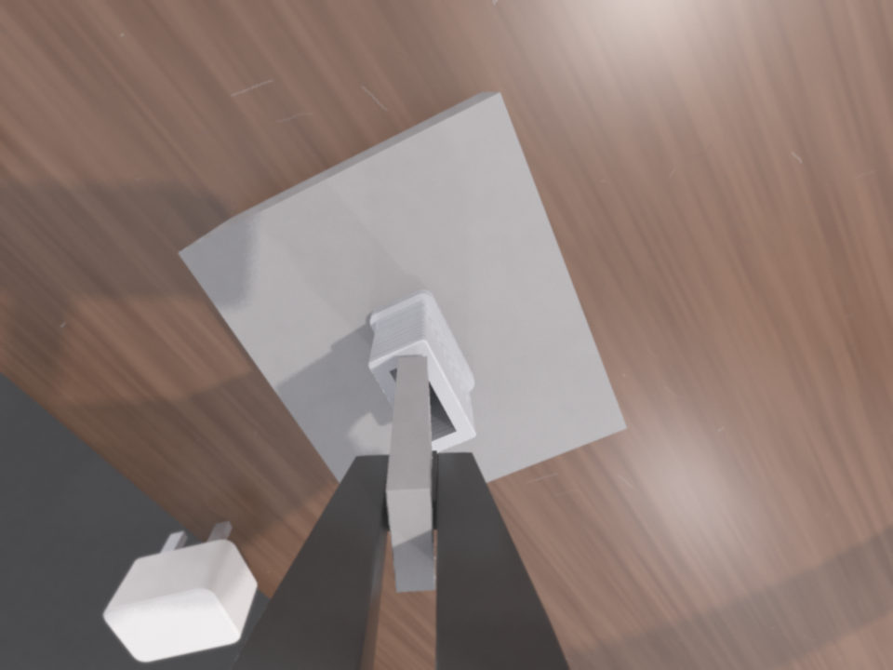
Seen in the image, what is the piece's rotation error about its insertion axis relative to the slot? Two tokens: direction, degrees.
clockwise 23
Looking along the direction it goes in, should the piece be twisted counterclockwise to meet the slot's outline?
Yes.
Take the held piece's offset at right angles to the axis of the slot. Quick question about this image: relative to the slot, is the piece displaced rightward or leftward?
It's displaced leftward.
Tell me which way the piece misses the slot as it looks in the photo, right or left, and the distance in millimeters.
Left, 2.1 millimeters
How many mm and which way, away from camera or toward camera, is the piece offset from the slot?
2.8 mm toward the camera.
